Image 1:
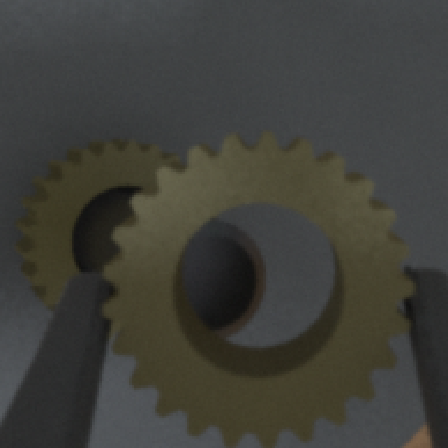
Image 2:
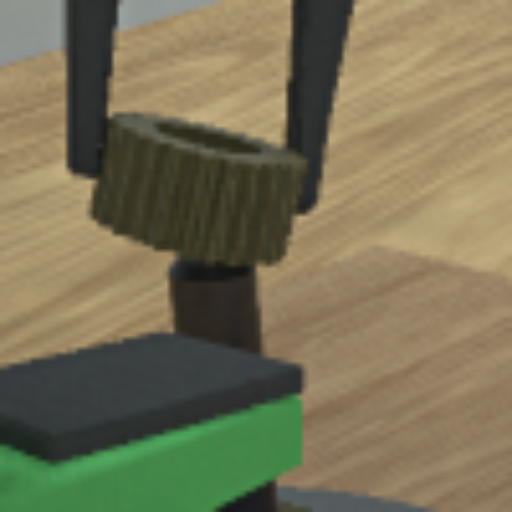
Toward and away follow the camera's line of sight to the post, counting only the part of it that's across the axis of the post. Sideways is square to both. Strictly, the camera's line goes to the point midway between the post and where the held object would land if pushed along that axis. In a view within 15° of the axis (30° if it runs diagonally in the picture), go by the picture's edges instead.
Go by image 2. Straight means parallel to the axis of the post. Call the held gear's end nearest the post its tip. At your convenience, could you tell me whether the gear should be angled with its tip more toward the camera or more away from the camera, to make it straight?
Away

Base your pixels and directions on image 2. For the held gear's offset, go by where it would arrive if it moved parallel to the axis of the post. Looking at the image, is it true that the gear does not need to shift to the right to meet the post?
No

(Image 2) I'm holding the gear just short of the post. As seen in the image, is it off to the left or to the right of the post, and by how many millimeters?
To the left, 3 mm

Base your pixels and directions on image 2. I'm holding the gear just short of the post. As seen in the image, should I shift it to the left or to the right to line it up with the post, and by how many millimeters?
To the right, 3 mm

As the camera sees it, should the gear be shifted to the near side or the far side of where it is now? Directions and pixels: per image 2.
the far side

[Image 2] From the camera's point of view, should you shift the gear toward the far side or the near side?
The far side

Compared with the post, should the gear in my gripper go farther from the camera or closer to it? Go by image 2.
It should go farther from the camera.

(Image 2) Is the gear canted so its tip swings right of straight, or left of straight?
Left

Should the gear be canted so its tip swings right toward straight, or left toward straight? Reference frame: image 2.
Right

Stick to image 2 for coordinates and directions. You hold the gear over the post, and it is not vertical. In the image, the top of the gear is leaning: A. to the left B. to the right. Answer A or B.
B
